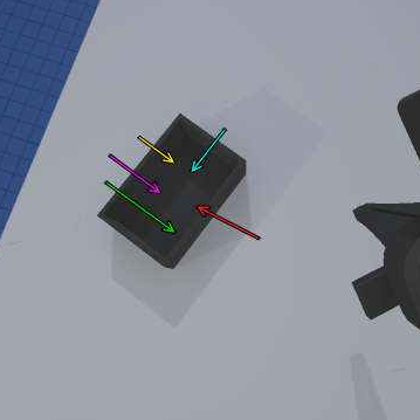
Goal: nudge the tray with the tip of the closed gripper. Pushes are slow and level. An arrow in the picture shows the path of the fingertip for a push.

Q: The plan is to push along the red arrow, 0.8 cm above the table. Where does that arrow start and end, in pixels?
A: From (258, 238) to (198, 207)

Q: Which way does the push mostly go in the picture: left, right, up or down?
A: left

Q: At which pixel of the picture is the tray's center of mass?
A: (177, 194)

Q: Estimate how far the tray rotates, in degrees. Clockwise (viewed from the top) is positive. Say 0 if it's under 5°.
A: 0
